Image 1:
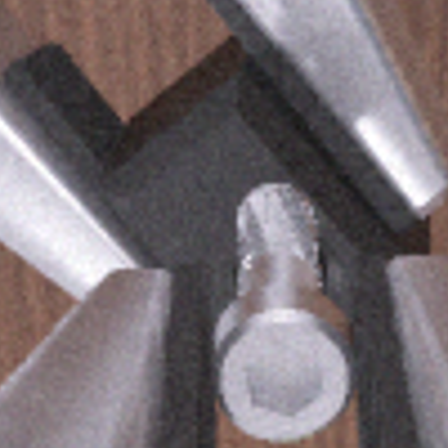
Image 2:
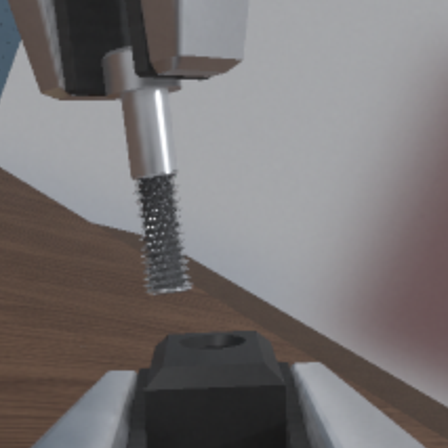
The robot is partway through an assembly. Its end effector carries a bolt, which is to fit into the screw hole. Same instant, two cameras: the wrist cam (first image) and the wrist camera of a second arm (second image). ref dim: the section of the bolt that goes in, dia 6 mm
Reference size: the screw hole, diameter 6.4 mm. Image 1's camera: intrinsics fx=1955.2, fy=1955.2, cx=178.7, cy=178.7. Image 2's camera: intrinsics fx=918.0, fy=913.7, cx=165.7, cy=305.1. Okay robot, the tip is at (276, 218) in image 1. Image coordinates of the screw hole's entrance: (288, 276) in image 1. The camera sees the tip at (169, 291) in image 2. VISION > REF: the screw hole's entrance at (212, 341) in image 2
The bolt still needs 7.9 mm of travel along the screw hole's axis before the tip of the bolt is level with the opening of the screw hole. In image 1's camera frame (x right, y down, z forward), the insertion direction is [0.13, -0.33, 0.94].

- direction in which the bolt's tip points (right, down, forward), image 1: [0.03, -0.33, 0.94]
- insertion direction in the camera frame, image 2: [0.05, 0.98, 0.16]

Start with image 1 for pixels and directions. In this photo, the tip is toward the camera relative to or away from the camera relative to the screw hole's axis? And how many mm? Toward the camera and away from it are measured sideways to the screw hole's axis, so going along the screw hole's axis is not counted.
toward, 7.9 mm

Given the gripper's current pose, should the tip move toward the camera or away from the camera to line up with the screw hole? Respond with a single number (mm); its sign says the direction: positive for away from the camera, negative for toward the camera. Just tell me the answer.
7.9
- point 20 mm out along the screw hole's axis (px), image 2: (205, 189)
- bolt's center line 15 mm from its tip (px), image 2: (154, 170)
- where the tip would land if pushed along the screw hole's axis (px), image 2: (172, 353)
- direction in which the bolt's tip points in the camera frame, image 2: [0.12, 0.99, 0.10]
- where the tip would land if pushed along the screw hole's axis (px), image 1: (284, 184)

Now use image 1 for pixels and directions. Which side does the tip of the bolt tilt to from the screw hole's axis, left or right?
left

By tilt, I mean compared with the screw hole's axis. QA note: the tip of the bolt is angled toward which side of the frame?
Left
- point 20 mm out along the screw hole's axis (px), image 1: (267, 379)
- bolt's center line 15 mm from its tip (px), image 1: (280, 292)
